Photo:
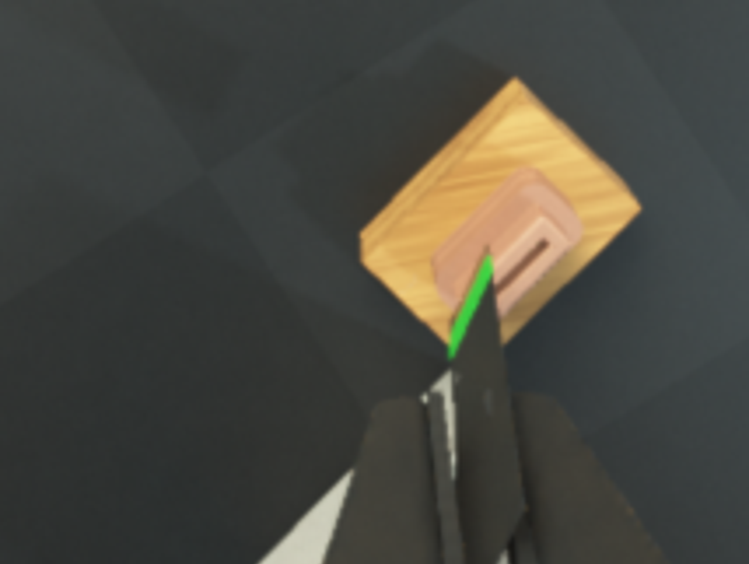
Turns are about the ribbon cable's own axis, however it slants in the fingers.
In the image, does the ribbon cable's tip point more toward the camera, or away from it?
away

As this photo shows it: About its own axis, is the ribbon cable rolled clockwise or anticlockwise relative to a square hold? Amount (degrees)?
29 degrees clockwise

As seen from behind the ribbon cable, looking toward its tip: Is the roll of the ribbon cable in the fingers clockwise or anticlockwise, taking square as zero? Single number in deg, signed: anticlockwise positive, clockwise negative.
-29

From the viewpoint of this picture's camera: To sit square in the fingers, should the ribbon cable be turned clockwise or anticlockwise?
anticlockwise

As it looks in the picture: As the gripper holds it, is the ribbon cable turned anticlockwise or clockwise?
clockwise
